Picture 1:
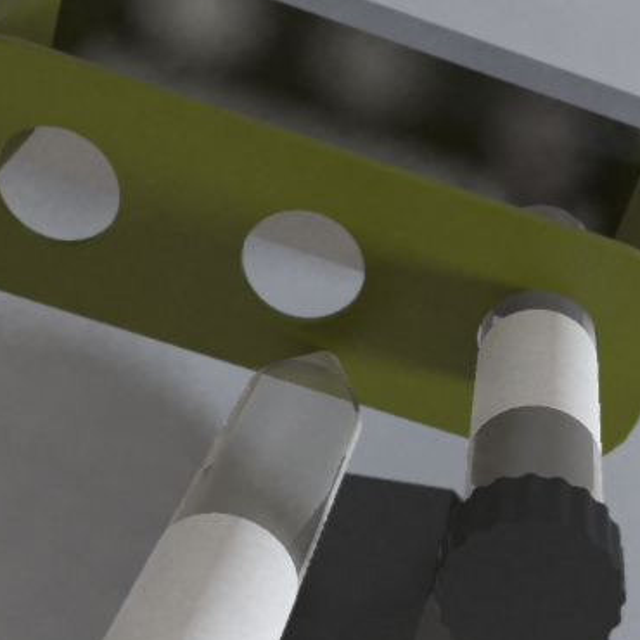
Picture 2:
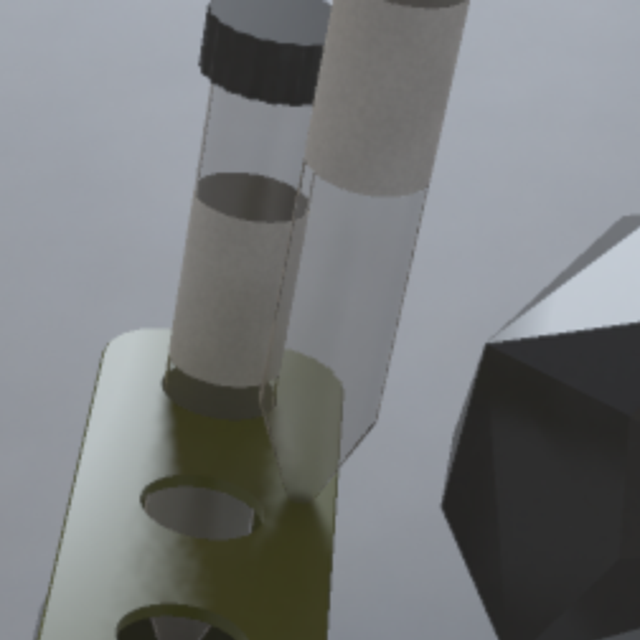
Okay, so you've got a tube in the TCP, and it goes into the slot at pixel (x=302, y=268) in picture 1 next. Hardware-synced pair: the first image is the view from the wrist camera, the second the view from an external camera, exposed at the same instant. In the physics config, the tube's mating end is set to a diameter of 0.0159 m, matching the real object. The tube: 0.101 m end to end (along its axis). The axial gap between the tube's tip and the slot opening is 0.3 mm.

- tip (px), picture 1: (325, 363)
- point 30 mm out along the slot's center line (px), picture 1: (262, 378)
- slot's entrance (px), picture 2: (202, 506)
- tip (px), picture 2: (300, 495)
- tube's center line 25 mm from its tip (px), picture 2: (332, 335)
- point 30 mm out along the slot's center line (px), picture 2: (237, 302)
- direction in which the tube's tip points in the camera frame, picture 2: [-0.16, 0.78, 0.61]
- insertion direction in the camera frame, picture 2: [-0.16, 0.83, 0.54]
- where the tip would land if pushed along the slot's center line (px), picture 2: (299, 497)
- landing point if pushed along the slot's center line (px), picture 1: (325, 362)
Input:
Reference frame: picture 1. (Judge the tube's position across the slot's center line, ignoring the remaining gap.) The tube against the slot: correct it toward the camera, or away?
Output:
toward the camera
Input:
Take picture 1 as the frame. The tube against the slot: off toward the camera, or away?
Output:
away
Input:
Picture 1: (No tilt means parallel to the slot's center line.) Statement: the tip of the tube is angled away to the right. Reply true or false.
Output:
true
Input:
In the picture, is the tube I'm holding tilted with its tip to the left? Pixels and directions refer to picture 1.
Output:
No
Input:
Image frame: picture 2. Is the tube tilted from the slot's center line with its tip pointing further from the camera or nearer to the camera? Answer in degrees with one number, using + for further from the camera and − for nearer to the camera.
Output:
4.5
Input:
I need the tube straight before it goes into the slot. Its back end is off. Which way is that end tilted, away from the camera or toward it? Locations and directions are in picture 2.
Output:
Toward the camera.
